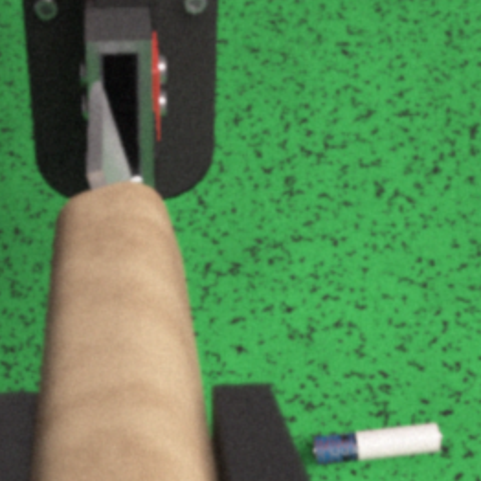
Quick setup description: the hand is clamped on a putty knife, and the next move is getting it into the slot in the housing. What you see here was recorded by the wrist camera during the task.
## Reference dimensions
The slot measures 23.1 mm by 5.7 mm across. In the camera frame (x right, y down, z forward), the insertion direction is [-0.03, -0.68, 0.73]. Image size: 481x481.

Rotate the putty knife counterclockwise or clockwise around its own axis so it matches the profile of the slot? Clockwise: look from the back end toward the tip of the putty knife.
clockwise
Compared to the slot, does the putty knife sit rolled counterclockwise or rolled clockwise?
counterclockwise
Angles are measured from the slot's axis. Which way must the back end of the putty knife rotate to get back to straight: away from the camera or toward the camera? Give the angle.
Away from the camera, 16.3°
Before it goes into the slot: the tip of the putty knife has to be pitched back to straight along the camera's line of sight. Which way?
Toward the lens
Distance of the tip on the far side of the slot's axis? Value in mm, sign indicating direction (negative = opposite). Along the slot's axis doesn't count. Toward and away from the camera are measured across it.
-2
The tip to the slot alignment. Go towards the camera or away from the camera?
away
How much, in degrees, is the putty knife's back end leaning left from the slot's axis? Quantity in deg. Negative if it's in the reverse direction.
0.1
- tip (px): (115, 138)
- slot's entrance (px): (121, 119)
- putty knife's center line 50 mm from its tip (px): (119, 245)
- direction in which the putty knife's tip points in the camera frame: [-0.02, -0.45, 0.89]
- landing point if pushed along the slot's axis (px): (114, 111)
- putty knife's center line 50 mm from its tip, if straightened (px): (124, 342)
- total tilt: 16.3 degrees
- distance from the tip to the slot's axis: 2 mm
